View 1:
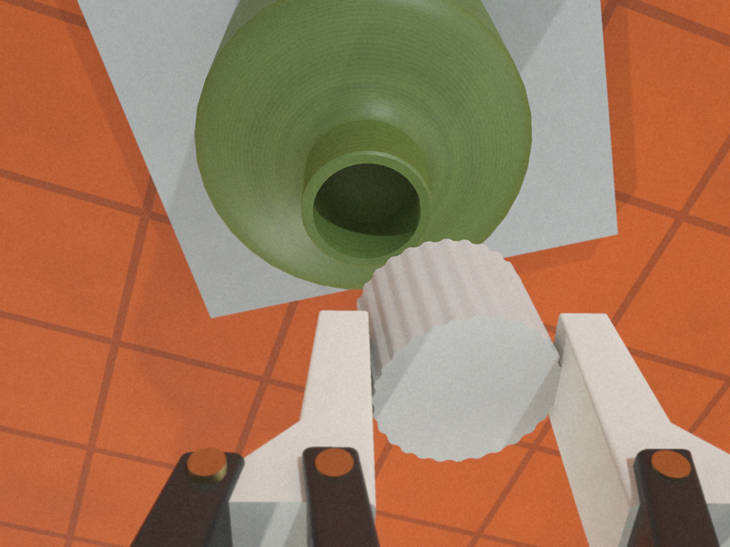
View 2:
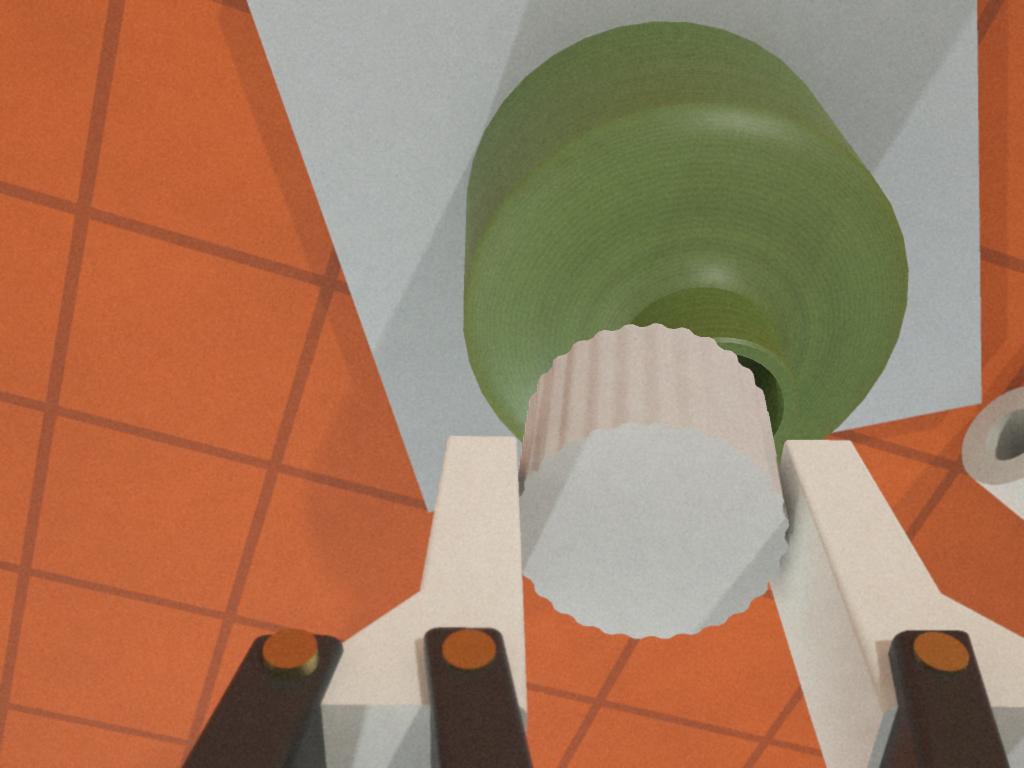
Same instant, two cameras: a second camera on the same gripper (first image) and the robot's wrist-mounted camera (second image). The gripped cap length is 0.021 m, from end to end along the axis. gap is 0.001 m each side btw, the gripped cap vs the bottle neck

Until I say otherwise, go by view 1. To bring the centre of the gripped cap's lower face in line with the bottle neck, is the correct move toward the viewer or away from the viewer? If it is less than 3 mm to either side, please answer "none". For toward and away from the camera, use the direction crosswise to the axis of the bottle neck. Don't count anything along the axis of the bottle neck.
toward
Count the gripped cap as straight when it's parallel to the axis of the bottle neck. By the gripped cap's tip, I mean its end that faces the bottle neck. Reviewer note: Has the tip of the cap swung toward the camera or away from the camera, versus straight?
The tip has swung 2.2° toward the camera.
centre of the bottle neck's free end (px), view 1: (366, 212)
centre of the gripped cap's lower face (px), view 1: (439, 311)
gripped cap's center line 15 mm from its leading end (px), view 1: (458, 366)
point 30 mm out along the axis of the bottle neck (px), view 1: (371, 303)
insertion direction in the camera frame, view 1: [-0.02, -0.54, 0.84]
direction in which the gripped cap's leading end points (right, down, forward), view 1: [-0.13, -0.56, 0.82]
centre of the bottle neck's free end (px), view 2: (713, 413)
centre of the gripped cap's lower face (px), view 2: (646, 429)
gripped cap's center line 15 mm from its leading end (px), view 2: (647, 501)
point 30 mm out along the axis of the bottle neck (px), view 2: (754, 551)
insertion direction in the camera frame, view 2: [-0.02, -0.54, 0.84]
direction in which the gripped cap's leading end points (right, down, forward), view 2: [0.09, -0.52, 0.85]
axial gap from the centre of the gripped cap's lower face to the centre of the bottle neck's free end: 0.0183 m
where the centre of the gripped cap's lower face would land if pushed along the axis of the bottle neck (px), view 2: (630, 354)
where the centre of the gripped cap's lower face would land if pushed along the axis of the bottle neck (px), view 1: (430, 257)
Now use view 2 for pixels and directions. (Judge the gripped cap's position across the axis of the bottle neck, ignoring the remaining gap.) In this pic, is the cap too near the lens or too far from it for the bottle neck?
Too near
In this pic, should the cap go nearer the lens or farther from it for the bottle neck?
Farther
